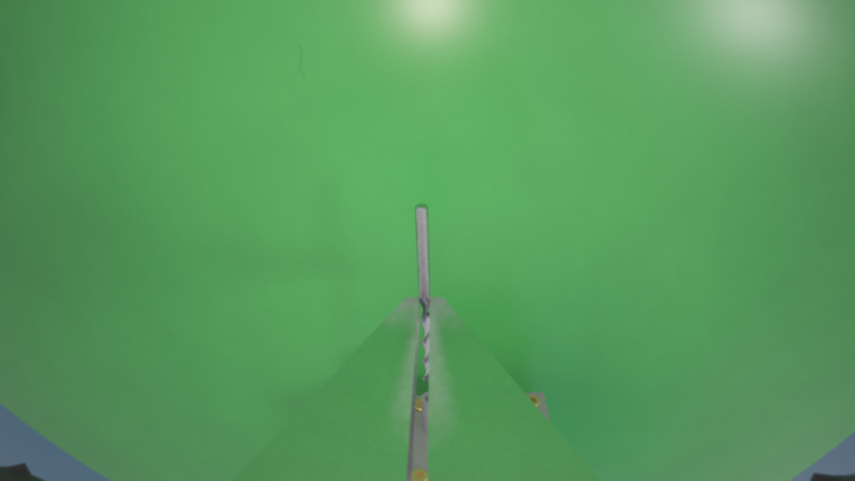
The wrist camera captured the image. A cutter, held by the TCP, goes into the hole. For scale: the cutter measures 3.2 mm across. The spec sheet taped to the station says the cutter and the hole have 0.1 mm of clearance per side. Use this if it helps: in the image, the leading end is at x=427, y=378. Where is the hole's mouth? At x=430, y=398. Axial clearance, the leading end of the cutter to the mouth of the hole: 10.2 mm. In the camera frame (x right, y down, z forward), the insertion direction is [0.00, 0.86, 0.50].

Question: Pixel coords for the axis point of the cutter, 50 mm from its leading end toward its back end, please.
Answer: x=422, y=239
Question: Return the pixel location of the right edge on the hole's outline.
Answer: x=435, y=398
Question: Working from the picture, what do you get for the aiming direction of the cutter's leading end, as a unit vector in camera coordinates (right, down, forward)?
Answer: [0.02, 0.87, 0.50]
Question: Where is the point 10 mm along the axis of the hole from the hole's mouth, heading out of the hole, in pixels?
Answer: x=429, y=378
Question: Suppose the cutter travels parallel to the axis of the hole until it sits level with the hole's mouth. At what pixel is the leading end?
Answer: x=427, y=399
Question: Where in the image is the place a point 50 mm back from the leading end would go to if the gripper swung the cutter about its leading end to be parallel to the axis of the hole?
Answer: x=425, y=239
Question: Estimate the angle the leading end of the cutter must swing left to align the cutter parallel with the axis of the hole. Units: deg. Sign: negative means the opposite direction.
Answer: 1
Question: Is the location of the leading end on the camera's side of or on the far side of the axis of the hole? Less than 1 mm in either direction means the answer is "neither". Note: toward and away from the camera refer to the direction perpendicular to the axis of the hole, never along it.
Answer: neither
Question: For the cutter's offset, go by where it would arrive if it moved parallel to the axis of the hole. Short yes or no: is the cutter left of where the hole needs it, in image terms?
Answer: Yes
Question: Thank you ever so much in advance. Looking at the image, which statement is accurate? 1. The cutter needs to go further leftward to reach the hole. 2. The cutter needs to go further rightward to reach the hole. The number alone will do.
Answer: 2
